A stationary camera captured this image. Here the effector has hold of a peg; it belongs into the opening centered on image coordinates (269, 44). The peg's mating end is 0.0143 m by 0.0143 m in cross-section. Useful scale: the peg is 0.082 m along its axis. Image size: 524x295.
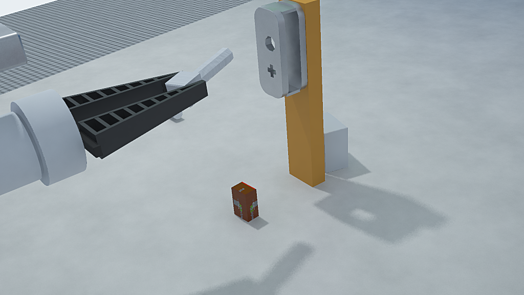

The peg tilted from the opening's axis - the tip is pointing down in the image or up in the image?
Up

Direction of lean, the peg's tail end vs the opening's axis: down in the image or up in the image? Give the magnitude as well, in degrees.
15° down

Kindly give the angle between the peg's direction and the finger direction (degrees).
23

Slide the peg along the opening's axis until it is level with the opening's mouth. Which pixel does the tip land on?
(263, 42)

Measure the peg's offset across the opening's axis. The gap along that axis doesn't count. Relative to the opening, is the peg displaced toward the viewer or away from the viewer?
Away from the viewer

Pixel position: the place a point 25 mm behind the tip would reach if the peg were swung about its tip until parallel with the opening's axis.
(205, 61)

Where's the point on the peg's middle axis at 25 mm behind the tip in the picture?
(213, 65)

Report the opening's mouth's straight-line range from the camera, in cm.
60.9 cm

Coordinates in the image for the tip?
(227, 54)

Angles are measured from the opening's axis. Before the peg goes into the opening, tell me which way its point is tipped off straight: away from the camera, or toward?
Away

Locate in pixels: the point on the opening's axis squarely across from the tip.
(233, 56)

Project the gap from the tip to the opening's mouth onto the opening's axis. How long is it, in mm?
43.7 mm

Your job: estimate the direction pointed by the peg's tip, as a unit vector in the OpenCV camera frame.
[0.49, -0.55, 0.68]
